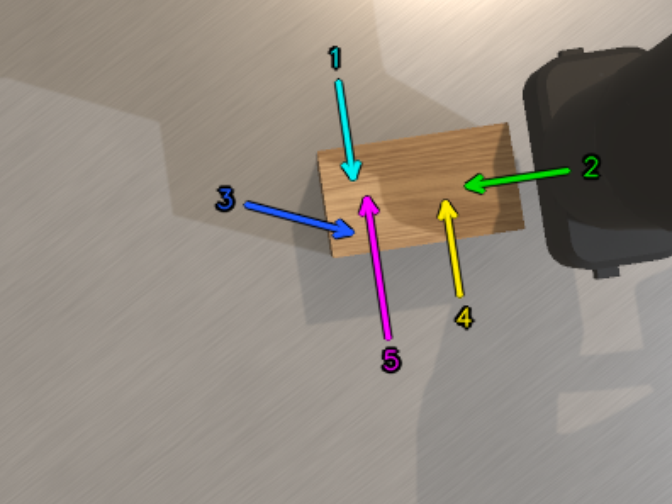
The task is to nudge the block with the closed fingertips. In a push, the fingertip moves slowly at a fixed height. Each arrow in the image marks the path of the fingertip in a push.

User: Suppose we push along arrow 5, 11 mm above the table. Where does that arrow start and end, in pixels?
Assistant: From (388, 337) to (366, 199)

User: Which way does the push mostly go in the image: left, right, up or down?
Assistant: up

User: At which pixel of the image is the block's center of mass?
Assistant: (413, 192)

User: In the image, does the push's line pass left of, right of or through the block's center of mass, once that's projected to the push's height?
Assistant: Left of it

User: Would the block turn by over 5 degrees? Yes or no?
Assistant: Yes
